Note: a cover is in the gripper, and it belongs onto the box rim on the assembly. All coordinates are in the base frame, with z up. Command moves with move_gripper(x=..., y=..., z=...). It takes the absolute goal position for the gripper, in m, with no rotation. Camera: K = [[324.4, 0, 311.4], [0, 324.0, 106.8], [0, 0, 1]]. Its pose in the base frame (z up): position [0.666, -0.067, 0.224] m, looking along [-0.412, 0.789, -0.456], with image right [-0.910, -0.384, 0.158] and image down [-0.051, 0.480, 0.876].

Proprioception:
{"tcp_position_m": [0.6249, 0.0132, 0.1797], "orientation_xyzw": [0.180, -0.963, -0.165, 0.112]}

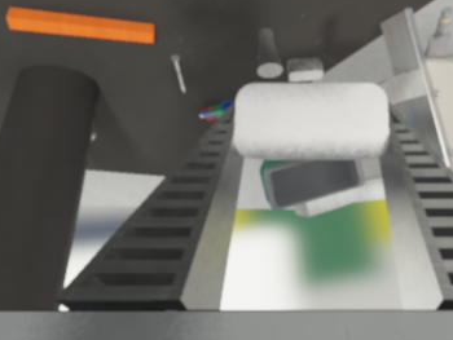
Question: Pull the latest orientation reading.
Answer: [0.180, -0.963, -0.165, 0.112]
